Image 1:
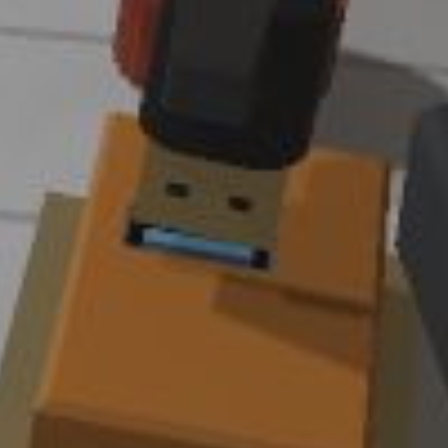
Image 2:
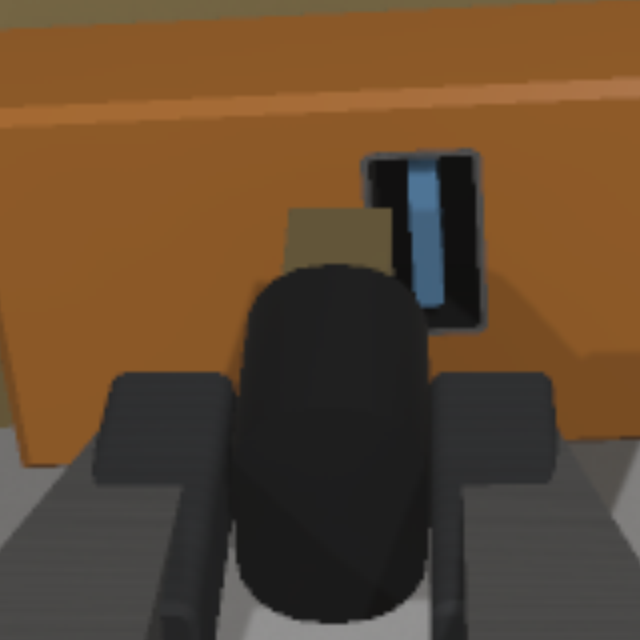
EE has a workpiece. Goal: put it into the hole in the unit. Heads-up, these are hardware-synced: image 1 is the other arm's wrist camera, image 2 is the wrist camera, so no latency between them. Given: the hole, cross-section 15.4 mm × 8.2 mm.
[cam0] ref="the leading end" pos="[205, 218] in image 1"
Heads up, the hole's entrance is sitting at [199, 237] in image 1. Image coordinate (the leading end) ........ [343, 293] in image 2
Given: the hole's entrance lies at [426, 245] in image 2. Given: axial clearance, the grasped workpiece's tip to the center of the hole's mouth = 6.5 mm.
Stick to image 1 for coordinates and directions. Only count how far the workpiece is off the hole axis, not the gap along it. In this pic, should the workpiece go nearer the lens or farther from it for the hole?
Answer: Farther
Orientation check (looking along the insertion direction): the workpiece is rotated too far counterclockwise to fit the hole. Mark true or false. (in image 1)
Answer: False
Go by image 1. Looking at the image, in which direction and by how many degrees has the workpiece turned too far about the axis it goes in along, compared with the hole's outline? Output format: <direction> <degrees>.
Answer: clockwise 3
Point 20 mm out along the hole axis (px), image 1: [228, 80]
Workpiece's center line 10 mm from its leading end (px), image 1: [221, 139]
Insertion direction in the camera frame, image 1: [-0.08, 0.86, 0.51]
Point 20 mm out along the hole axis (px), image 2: [426, 381]
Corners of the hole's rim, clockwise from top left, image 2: [367, 160], [473, 155], [481, 326], [380, 331]
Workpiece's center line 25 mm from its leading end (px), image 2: [332, 487]
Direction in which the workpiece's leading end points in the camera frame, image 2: [-0.03, -0.54, 0.84]
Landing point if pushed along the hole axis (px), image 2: [346, 252]
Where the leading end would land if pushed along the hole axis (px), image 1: [196, 269]
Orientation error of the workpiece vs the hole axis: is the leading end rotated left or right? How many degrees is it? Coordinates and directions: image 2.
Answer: 0 deg
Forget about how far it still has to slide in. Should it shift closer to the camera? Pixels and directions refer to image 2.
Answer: Yes
